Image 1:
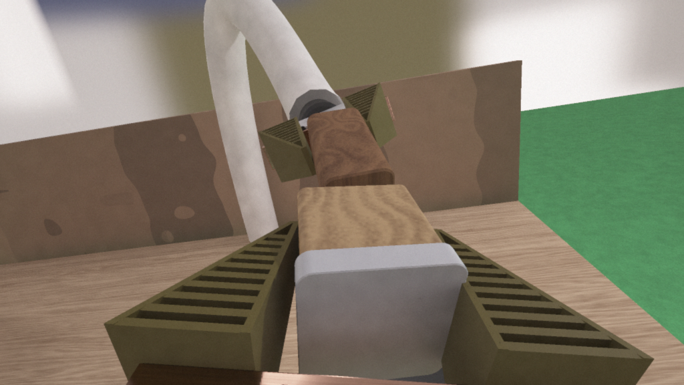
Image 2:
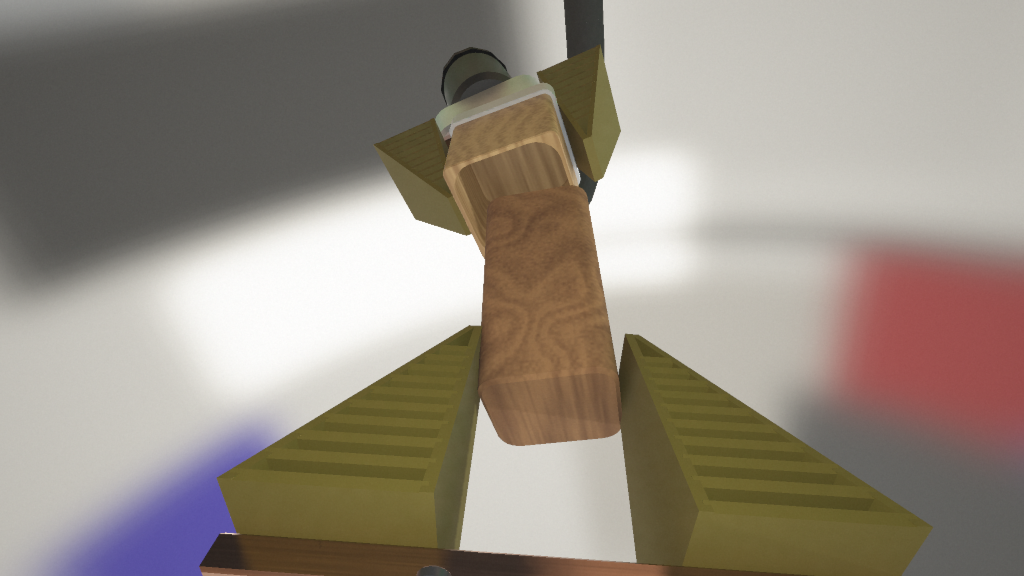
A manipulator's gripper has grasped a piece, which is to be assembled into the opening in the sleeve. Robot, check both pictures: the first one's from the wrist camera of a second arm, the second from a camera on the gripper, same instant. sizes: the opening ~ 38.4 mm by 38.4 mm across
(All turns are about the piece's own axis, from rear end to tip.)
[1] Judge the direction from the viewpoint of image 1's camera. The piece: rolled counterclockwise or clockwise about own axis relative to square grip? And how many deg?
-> 12° clockwise
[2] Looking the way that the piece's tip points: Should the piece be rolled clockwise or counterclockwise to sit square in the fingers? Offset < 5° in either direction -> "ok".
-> clockwise
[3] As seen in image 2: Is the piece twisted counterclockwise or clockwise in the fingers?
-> counterclockwise
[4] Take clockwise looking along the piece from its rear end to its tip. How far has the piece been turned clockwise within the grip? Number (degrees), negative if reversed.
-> -12
